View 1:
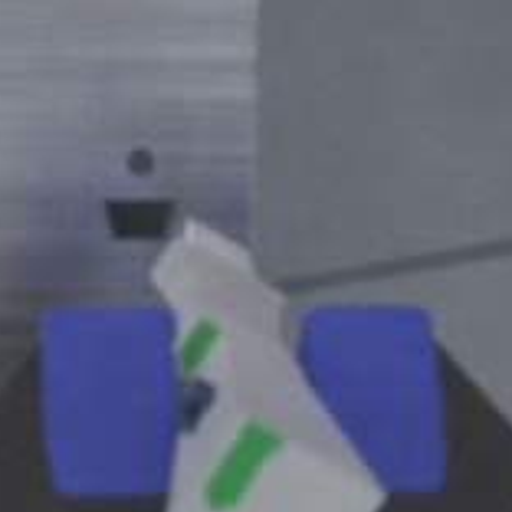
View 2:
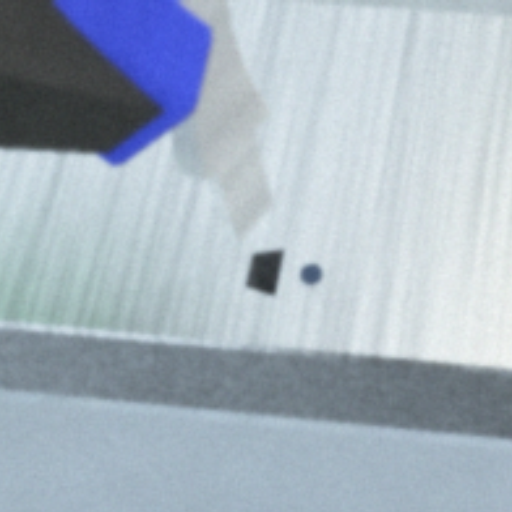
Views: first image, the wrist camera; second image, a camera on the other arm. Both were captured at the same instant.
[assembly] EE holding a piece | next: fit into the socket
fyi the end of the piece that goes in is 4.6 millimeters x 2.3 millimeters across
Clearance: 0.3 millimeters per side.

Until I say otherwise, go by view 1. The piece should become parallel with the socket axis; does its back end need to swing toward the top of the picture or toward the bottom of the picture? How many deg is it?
up, 6°
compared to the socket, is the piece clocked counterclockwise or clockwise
clockwise
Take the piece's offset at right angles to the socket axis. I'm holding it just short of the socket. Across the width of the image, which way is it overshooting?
To the right.
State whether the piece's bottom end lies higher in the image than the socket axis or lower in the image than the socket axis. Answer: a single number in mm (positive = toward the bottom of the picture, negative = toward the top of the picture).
-0.2
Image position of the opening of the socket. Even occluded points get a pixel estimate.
[140, 219]
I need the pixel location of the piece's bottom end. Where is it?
[208, 247]
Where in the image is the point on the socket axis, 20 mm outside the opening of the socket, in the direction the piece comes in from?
[149, 275]
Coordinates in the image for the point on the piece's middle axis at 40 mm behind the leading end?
[264, 468]
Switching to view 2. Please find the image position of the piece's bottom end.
[245, 218]
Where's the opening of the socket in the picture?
[264, 271]
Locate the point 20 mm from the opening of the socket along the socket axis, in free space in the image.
[241, 104]
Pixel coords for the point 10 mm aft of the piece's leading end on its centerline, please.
[219, 130]
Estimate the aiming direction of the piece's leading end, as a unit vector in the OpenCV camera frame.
[0.16, 0.42, 0.89]
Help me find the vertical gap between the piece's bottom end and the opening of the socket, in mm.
11.9 mm
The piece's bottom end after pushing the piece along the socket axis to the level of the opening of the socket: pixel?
[259, 310]
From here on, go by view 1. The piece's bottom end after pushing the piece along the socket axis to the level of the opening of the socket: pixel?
[198, 216]
